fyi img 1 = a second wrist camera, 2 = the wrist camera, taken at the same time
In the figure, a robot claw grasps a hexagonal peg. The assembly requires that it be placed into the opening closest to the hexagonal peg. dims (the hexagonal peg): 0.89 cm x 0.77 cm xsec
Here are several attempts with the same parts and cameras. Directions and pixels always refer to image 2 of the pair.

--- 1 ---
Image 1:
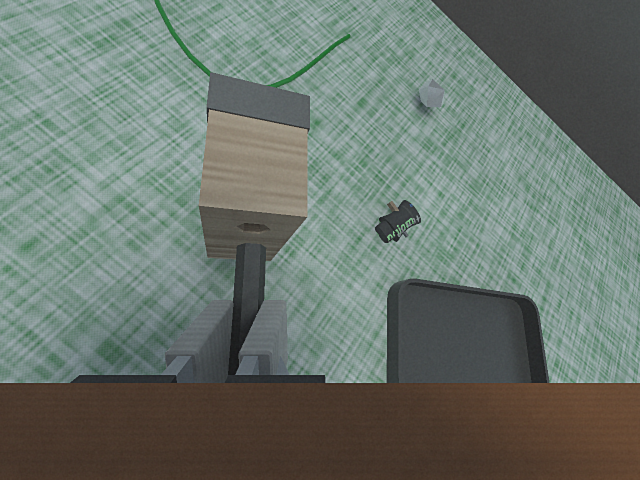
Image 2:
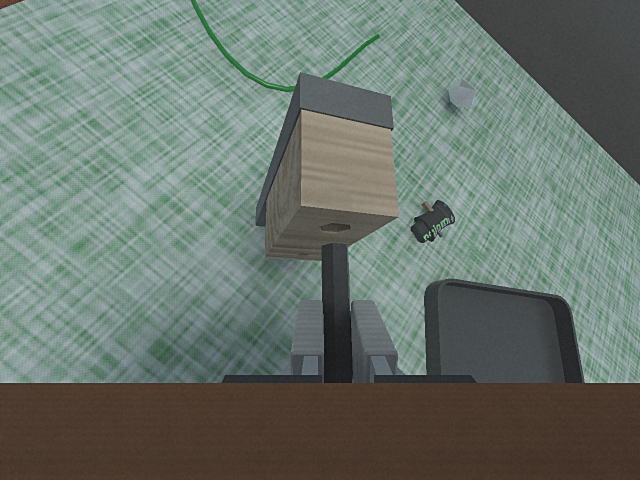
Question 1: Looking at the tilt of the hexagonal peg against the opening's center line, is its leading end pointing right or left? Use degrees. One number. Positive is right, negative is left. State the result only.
0.0
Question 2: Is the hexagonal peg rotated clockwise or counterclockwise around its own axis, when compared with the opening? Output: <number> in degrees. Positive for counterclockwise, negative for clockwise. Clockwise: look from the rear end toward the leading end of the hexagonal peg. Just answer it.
0.0
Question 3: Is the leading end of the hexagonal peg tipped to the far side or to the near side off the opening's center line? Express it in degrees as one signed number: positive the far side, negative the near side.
0.2
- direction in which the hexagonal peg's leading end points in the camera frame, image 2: [-0.01, -0.96, 0.28]

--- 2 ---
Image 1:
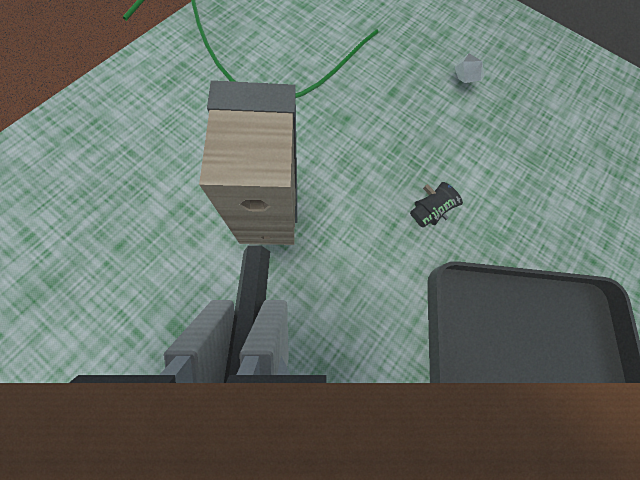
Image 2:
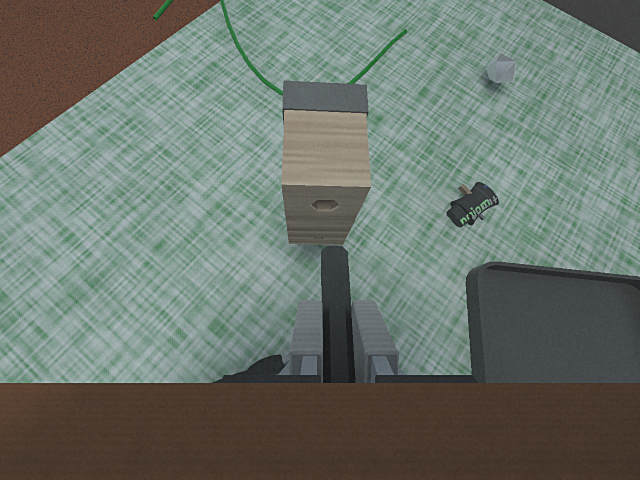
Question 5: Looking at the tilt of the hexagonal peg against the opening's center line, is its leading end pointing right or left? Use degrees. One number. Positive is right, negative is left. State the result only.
-0.6
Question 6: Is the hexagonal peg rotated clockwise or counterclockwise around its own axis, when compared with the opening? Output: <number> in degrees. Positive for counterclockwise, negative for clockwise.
3.8
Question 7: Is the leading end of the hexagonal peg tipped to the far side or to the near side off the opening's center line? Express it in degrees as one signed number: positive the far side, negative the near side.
13.8
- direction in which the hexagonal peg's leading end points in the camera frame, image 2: [-0.01, -0.85, 0.52]

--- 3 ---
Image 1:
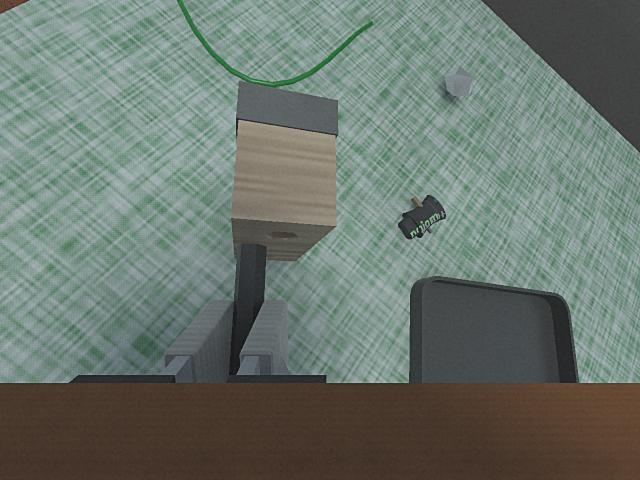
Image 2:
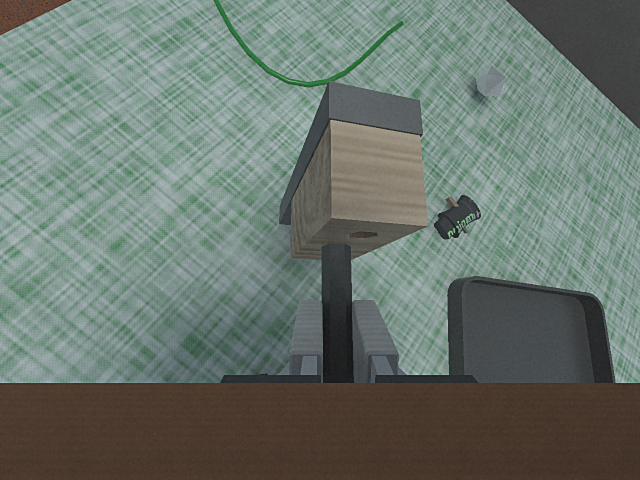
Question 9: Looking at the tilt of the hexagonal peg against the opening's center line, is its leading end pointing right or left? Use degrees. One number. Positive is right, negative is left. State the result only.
0.0
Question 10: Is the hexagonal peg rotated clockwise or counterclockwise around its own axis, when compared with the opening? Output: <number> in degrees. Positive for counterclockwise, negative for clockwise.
15.3
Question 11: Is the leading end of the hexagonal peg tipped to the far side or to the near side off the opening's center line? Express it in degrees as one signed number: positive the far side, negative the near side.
0.0
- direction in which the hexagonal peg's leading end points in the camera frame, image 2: [0.00, -0.97, 0.23]

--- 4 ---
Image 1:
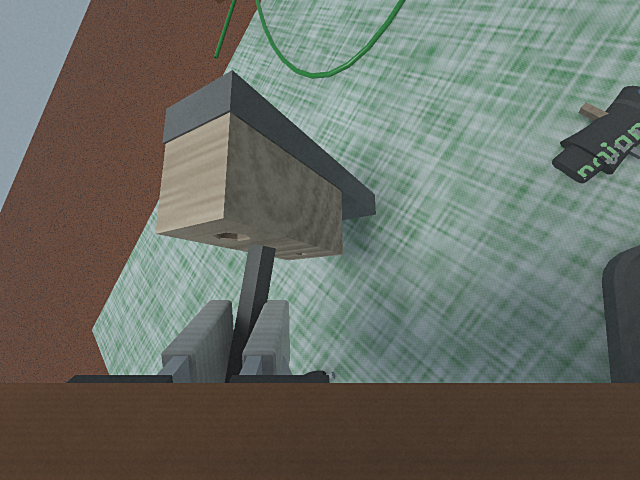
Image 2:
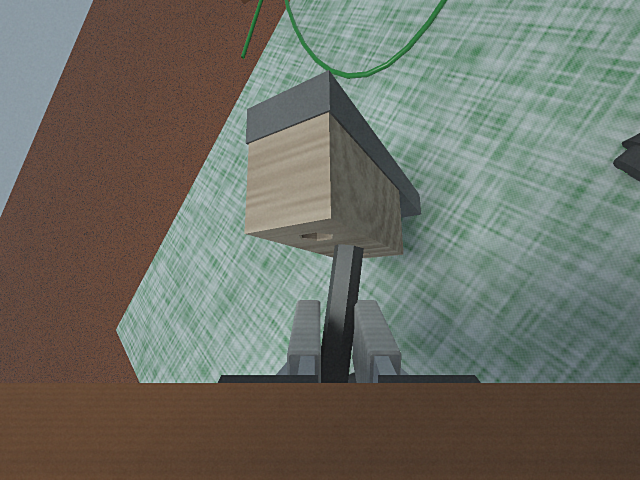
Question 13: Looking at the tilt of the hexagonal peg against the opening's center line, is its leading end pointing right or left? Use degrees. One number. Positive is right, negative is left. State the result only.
8.8
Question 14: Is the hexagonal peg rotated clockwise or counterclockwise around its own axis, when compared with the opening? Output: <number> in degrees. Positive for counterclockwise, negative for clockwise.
-13.5
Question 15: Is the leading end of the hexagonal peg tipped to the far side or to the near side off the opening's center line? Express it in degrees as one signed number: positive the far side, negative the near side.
-3.7
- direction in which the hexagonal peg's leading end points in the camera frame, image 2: [0.14, -0.98, 0.14]
